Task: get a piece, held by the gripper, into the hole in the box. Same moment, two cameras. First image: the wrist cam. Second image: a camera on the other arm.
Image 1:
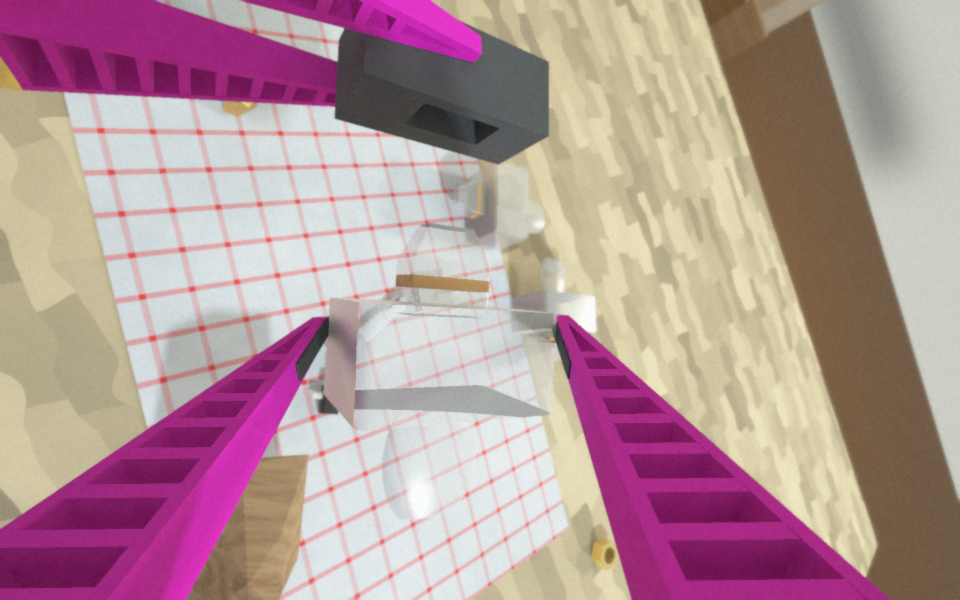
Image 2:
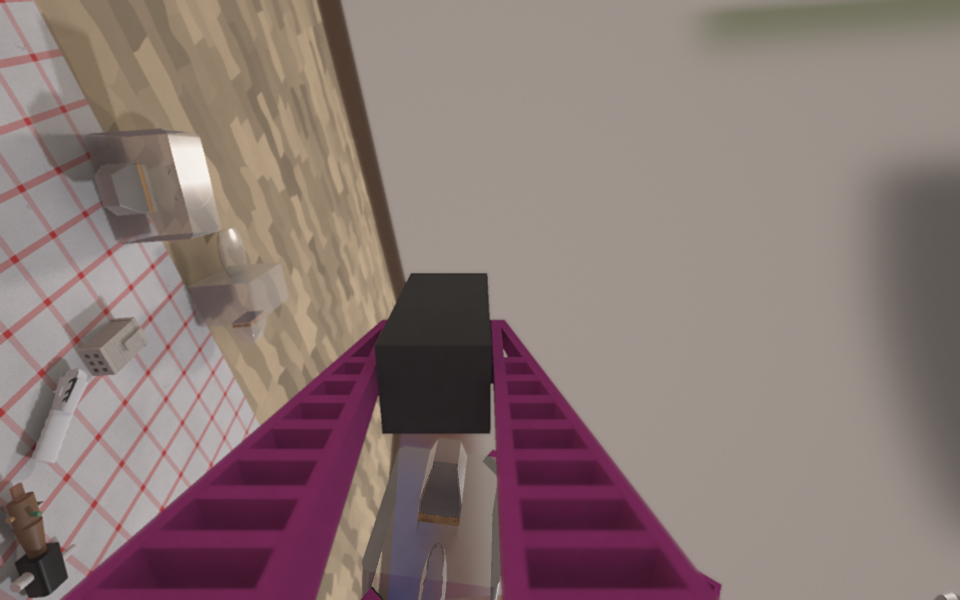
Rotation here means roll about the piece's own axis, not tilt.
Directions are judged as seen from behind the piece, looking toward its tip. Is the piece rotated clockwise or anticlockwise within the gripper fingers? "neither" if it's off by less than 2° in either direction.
clockwise

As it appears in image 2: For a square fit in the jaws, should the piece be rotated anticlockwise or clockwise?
clockwise

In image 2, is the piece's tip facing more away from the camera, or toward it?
toward
